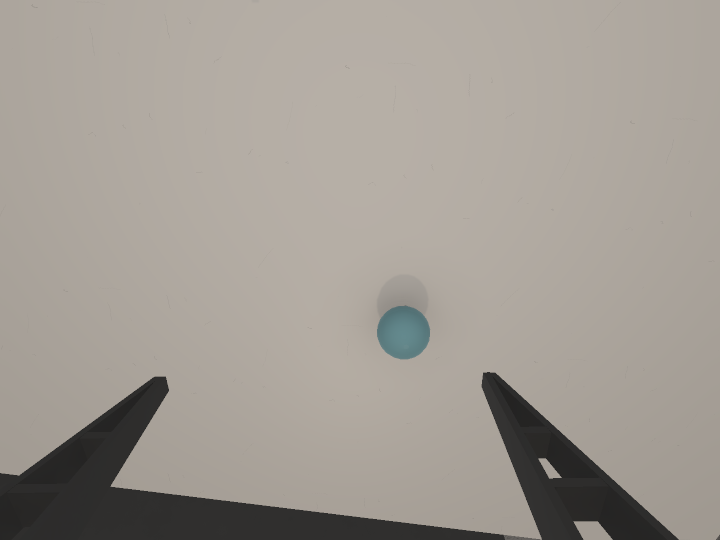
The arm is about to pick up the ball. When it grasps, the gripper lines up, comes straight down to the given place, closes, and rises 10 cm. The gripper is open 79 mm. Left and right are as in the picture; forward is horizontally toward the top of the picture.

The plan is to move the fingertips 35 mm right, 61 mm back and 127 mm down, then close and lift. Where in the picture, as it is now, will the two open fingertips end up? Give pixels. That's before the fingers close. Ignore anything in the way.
(337, 333) and (467, 331)

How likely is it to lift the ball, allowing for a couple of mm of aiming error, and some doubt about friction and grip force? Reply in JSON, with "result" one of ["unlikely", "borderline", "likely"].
{"result": "likely"}

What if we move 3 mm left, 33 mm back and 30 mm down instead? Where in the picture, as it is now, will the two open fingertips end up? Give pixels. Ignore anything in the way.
(214, 408) and (439, 405)

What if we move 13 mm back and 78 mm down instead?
(251, 295) and (429, 293)
